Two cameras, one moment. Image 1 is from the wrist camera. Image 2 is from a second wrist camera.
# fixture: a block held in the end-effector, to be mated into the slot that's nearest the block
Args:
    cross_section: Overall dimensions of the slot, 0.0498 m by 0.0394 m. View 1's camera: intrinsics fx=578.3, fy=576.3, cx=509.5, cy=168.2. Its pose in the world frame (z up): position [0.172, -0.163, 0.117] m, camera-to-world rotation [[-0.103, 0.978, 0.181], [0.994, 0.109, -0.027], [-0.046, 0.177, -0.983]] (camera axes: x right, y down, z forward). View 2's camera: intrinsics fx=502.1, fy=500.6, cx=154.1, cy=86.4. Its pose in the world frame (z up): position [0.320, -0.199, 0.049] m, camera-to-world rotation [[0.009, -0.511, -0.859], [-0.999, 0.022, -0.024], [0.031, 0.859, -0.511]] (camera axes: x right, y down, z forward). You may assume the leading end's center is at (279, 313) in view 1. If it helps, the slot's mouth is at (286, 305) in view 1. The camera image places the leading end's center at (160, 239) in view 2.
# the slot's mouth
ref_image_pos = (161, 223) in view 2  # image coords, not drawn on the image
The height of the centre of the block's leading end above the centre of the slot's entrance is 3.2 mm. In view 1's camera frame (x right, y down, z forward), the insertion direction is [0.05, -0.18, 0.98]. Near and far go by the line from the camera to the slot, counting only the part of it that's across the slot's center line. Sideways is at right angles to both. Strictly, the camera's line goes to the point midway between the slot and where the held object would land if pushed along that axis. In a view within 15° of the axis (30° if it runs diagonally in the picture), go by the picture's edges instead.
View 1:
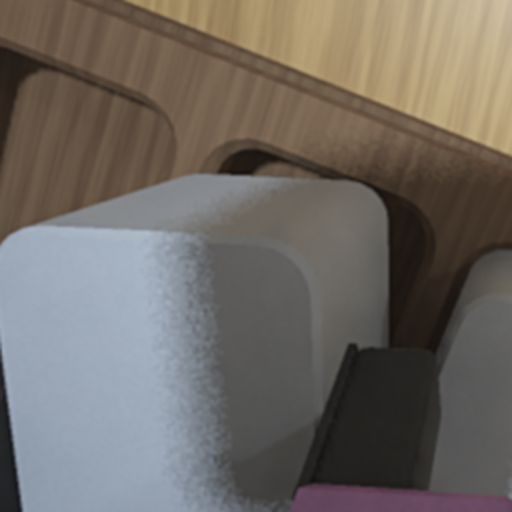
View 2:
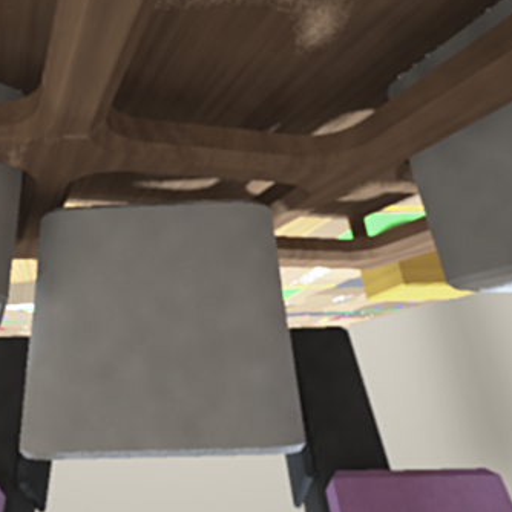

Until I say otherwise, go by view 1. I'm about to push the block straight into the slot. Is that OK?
No. Roll the block 20 degrees clockwise, as seen from its tail end. Then guide it straight in.
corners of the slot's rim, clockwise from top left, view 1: (222, 137), (436, 222), (344, 458), (146, 381)
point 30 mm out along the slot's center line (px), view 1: (186, 400)
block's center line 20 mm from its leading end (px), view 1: (218, 374)
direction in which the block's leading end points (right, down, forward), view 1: [0.04, -0.18, 0.98]
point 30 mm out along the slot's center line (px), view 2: (167, 398)
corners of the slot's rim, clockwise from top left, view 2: (84, 172), (314, 189), (206, 254), (48, 249)
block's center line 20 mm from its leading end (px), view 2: (164, 353)
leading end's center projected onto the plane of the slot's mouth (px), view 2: (160, 223)
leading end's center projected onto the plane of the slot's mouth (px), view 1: (287, 305)
